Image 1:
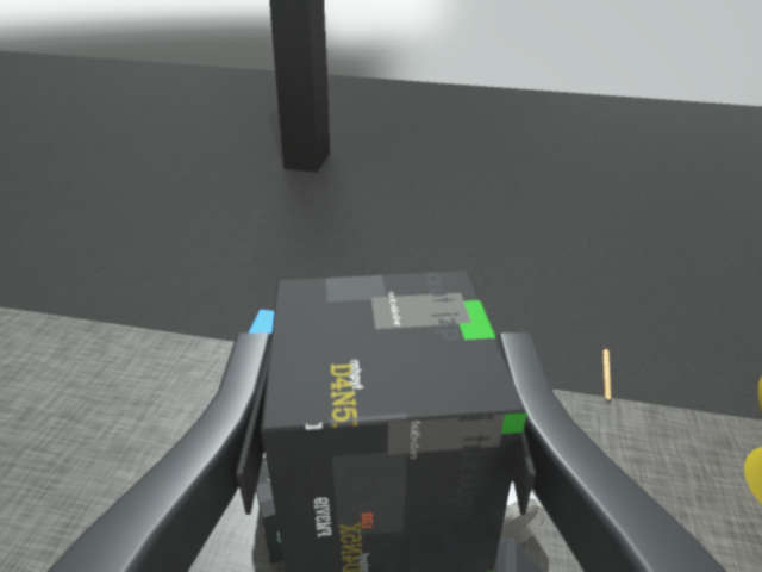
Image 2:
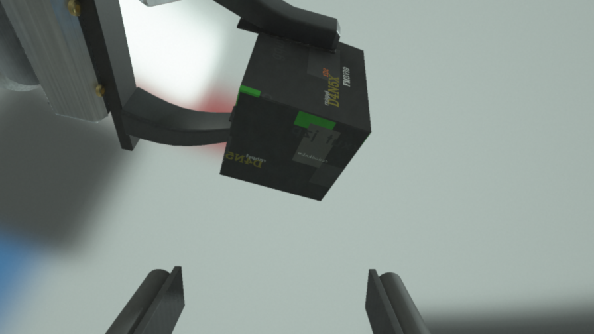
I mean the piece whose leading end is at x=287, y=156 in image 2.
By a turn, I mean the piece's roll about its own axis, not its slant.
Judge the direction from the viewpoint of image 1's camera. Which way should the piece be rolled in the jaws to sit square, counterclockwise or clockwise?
clockwise
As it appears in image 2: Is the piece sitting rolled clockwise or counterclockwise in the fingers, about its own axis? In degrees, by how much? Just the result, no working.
5.4 degrees clockwise
